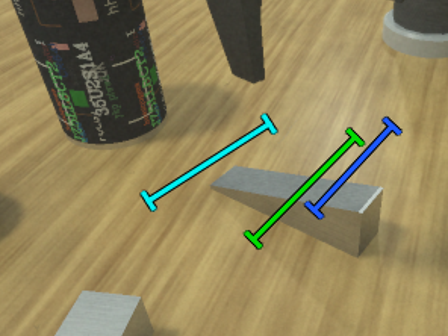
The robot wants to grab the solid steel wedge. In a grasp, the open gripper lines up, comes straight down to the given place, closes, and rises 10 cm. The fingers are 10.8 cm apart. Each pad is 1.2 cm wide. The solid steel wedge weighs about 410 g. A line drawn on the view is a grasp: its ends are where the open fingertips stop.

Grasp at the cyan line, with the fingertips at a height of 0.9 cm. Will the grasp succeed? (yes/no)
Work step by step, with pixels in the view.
Open fingertips: [148, 200] and [269, 123]
Way in: clear.
Between the pads: nothing. They close 2.4 cm to the side of it.
Answer: no
